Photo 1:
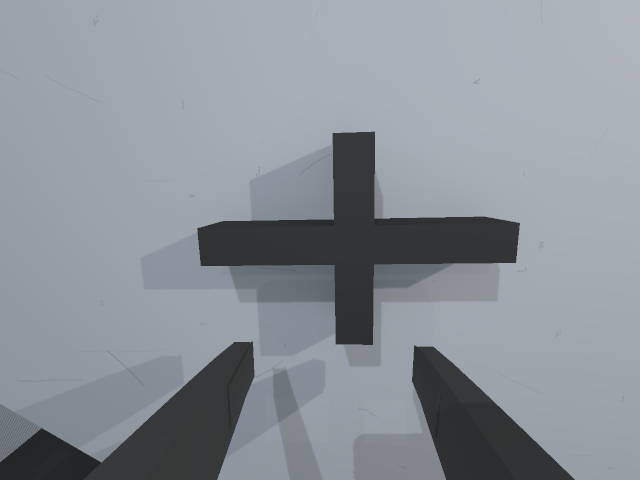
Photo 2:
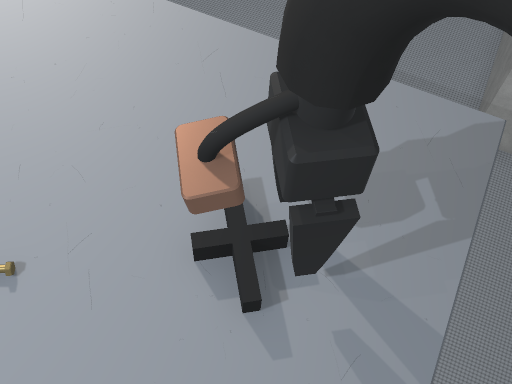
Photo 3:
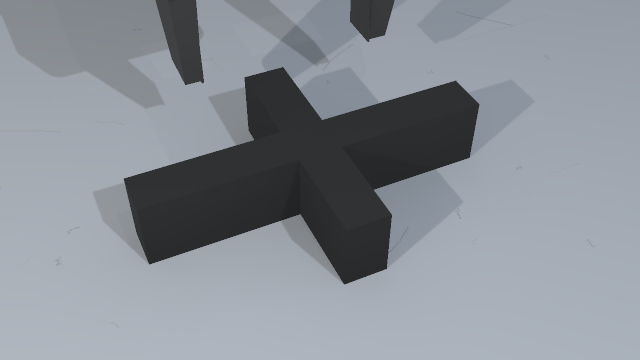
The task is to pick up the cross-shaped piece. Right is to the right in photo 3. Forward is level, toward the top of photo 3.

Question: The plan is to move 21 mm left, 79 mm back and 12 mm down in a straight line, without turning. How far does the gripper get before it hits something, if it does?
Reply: About 43 mm
